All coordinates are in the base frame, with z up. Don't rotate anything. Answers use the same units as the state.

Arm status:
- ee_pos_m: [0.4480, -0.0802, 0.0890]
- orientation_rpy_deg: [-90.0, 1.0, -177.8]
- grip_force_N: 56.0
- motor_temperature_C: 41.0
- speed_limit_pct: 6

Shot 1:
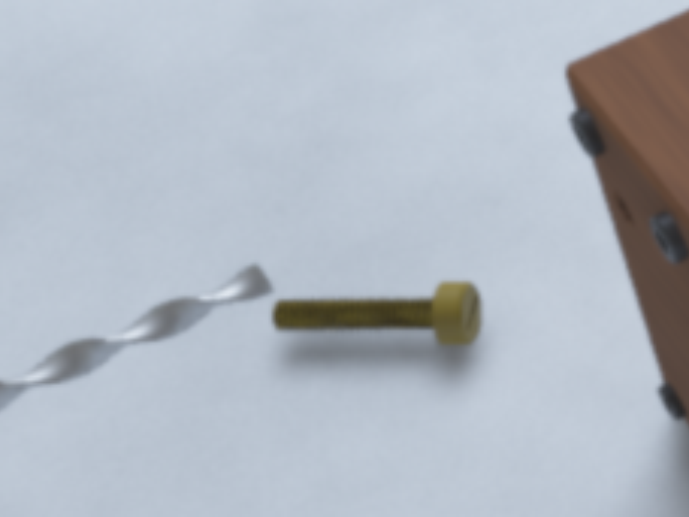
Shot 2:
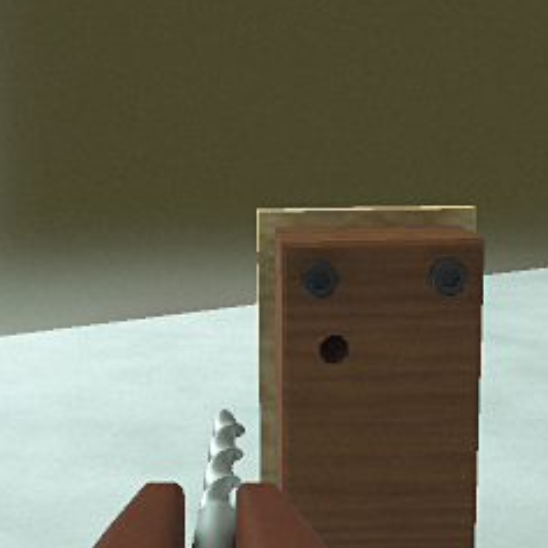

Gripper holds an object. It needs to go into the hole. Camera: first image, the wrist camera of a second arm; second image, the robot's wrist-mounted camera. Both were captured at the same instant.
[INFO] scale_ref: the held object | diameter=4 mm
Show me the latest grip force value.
56.0 N

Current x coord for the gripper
0.4480
